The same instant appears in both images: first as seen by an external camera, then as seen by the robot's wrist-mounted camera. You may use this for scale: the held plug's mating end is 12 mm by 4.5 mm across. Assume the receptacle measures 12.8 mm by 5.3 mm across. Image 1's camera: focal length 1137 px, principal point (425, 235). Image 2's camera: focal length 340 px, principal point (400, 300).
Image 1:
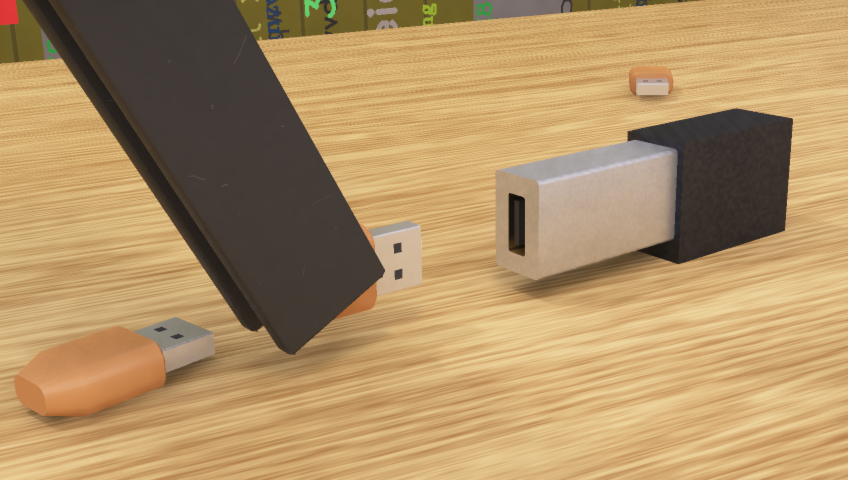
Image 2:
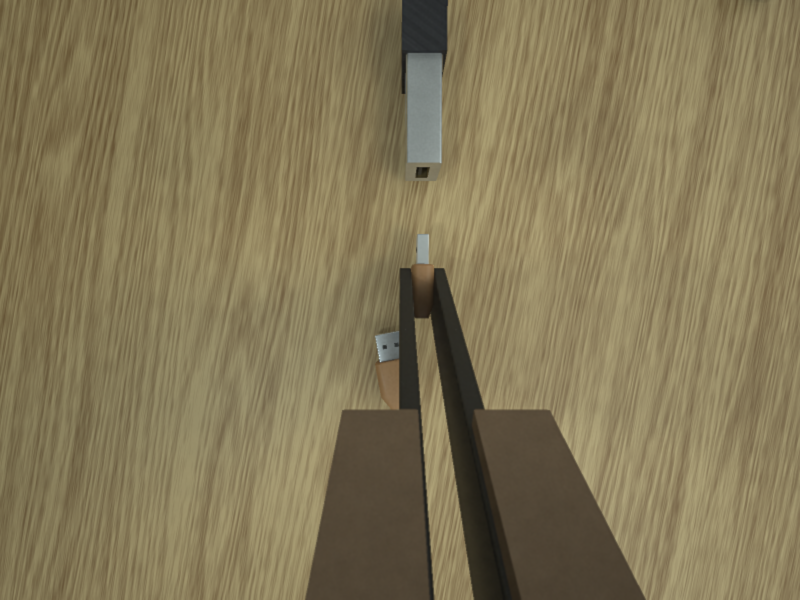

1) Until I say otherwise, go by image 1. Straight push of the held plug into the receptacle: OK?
Yes. It's lined up and straight, so guide it straight in.
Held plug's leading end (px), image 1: (415, 252)
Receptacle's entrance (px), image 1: (516, 224)
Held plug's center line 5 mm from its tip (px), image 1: (394, 257)
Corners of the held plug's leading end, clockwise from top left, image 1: (407, 220), (421, 225), (423, 284), (409, 278)
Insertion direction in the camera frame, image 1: [0.80, -0.20, 0.56]
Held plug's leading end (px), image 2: (422, 236)
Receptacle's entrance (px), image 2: (422, 172)
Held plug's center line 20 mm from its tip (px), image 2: (421, 285)
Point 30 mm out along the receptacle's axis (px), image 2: (422, 246)
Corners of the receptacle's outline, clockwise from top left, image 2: (416, 166), (430, 166), (427, 177), (415, 177)
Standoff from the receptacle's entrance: 26 mm
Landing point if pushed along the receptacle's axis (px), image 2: (422, 172)
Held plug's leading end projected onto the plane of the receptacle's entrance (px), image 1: (516, 226)
